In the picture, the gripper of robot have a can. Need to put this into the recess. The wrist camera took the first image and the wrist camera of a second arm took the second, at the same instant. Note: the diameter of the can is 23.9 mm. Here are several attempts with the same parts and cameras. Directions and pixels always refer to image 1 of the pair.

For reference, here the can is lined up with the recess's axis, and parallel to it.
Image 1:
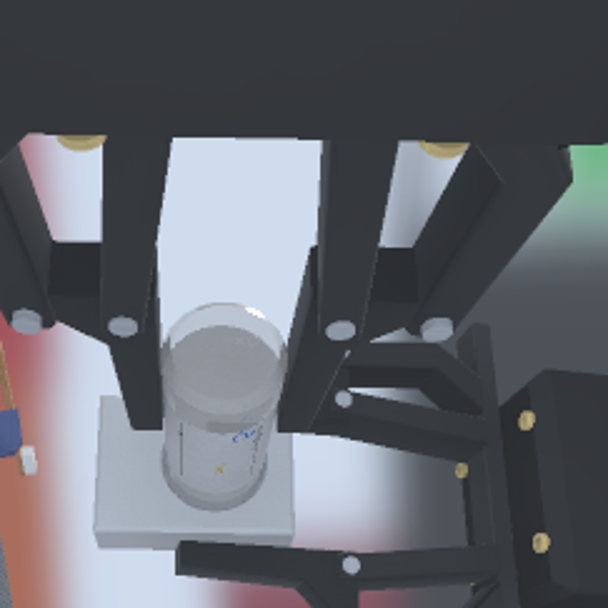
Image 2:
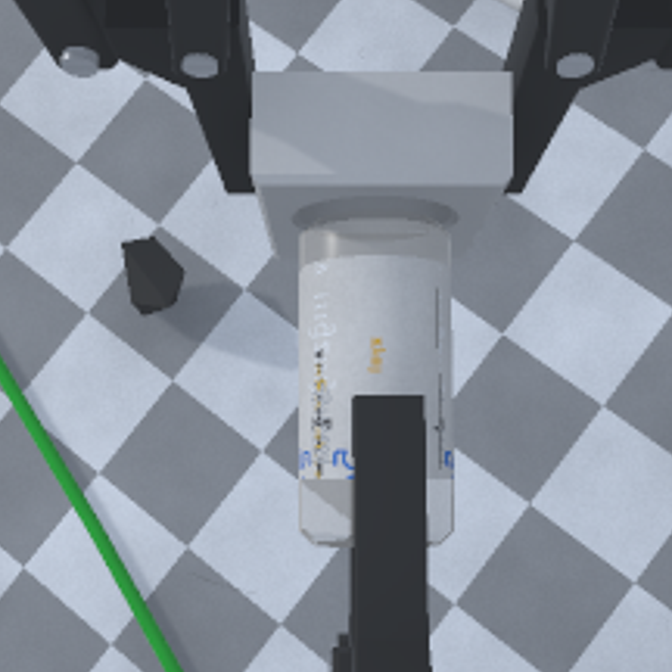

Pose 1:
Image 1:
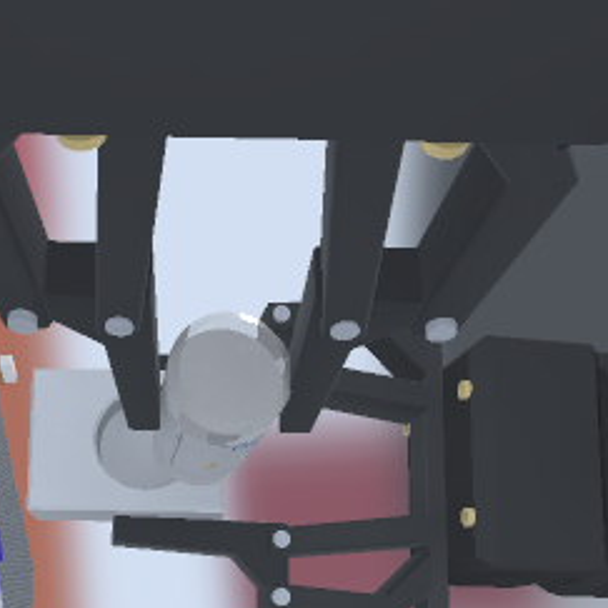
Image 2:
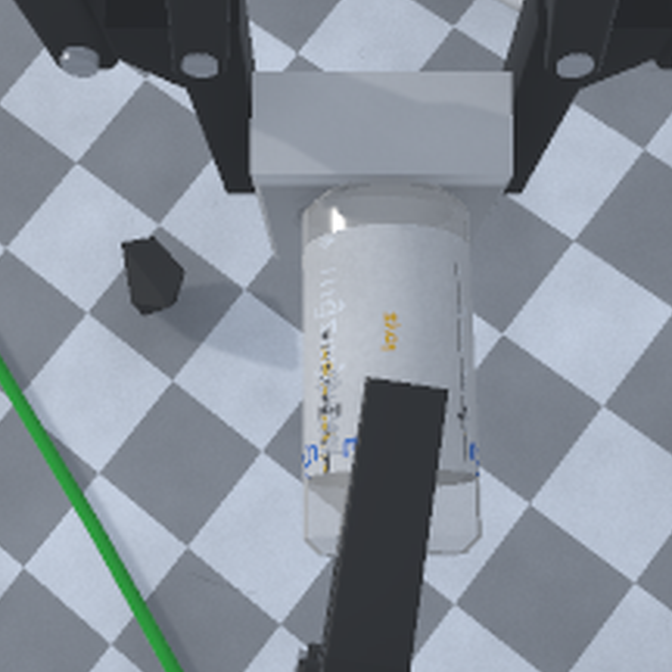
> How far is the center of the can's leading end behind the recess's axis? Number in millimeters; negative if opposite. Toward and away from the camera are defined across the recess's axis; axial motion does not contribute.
-2
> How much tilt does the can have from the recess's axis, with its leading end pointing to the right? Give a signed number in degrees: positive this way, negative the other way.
-6
